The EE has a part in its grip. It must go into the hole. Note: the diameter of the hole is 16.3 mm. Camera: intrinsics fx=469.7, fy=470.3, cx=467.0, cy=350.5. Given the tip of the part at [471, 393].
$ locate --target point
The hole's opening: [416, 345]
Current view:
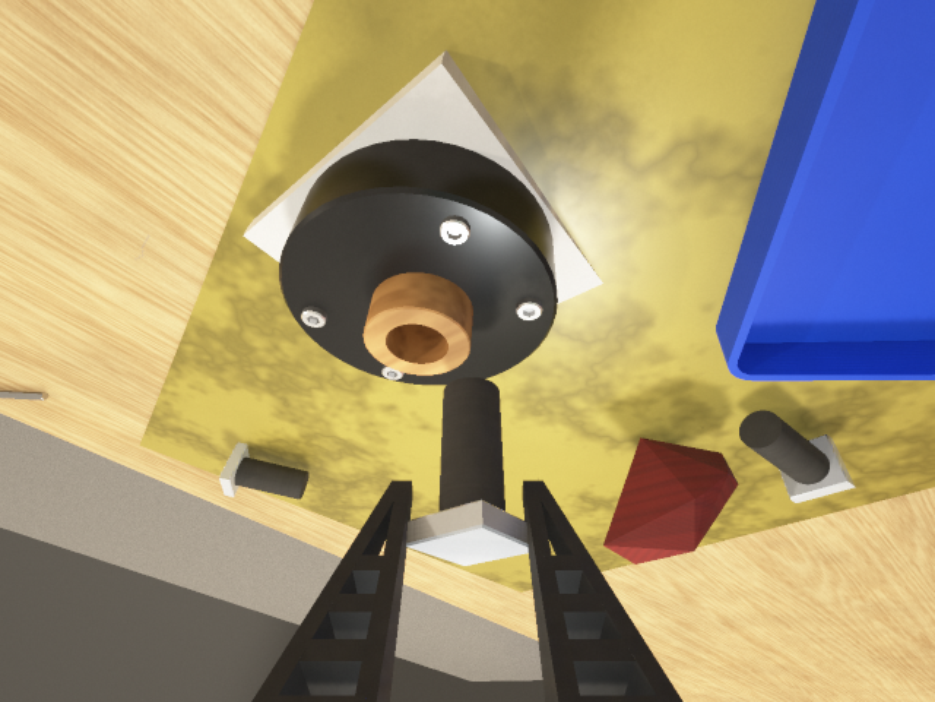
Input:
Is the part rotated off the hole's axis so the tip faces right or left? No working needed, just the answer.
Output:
Left
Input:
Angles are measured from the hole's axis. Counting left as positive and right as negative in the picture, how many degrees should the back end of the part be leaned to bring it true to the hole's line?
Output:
3°
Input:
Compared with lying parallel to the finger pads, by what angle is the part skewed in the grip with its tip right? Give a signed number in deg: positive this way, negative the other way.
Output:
0
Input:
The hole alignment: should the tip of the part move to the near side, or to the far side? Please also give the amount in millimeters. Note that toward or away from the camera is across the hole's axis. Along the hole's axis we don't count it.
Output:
Near side, 9.0 mm
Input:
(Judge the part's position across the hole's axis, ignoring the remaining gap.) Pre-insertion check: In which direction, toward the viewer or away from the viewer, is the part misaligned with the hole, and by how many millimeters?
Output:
Away from the viewer, 9.0 mm
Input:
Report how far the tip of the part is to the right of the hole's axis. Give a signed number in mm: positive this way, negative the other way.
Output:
15.5
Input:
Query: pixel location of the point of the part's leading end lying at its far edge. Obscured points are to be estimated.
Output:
[468, 407]
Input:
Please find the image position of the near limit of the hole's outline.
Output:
[417, 324]
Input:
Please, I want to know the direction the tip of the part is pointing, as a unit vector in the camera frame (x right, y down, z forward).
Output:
[0.00, -0.78, 0.62]
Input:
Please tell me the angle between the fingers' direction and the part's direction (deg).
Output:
21°
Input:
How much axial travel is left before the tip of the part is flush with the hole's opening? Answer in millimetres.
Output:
7.1 mm
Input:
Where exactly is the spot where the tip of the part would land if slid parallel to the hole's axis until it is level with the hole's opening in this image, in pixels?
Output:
[472, 371]
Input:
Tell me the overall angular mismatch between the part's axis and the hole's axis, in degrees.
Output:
3°
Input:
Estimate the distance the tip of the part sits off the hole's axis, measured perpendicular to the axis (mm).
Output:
17.9 mm
